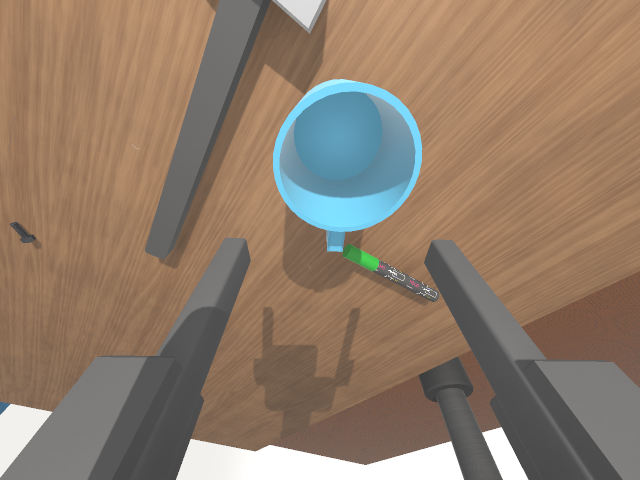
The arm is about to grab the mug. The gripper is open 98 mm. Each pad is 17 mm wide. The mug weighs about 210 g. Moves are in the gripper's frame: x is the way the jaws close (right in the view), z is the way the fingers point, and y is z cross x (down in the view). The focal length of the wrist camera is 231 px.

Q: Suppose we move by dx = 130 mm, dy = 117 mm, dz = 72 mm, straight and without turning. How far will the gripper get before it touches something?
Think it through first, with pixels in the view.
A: Path of the gripper's tip: [337, 249] to [446, 294]
Height above the table: 109 mm to 37 mm
Nothing is in the way.
Answer: All the way
